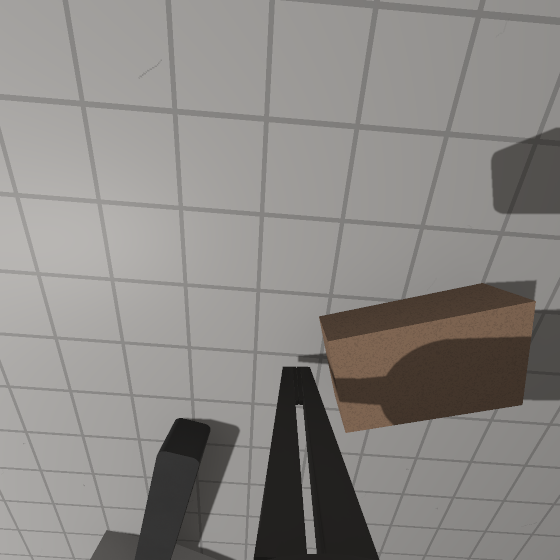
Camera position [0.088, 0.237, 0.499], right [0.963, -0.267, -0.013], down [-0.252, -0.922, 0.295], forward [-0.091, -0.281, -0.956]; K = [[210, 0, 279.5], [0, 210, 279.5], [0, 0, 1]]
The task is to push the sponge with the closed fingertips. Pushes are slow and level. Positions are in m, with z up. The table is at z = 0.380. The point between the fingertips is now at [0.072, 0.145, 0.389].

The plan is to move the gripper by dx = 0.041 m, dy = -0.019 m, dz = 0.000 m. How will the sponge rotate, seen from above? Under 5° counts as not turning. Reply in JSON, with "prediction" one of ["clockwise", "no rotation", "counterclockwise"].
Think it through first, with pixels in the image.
The push goes from [296, 368] to [366, 379].
In the image, it goes mostly right.
The center of mass is at [414, 357]. Projected to the push's height, it's at [409, 353].
The push's line passes below the center of mass.
Pushing right, below the center of mass, turns it counterclockwise.
Answer: {"prediction": "counterclockwise"}

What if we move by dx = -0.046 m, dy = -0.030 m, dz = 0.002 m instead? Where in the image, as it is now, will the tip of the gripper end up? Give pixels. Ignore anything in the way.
[241, 421]

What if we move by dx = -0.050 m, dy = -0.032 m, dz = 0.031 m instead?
[226, 474]
